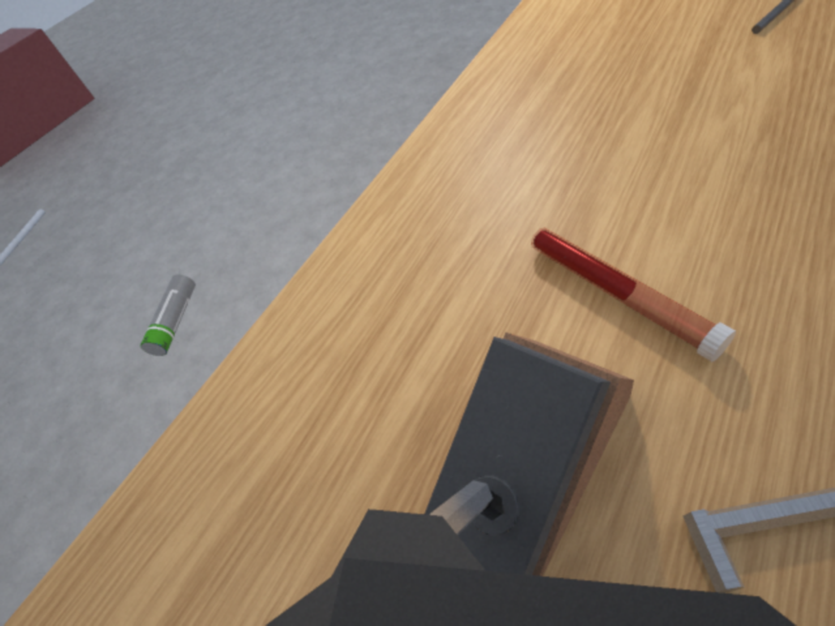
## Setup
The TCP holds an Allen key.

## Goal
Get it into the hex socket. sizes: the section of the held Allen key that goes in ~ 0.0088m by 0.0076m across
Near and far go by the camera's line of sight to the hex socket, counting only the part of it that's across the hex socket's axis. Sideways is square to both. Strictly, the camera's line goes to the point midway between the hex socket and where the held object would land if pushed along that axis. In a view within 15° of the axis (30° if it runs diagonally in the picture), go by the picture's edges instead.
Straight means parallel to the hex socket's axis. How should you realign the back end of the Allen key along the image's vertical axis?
Tilt it up
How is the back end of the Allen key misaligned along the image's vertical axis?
Tilted down
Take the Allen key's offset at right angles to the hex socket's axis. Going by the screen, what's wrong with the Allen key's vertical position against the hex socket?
It's high
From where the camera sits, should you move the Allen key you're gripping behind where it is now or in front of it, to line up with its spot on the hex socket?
Behind
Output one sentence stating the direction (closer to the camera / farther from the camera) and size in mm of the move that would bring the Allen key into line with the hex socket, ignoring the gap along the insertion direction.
Move it 3.1 mm farther from the camera.
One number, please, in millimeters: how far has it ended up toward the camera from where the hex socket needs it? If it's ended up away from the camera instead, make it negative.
+3.1 mm
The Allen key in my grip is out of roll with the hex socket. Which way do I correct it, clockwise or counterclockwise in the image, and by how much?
Clockwise, by 15°.
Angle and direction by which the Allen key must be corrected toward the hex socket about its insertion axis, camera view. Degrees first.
15° clockwise
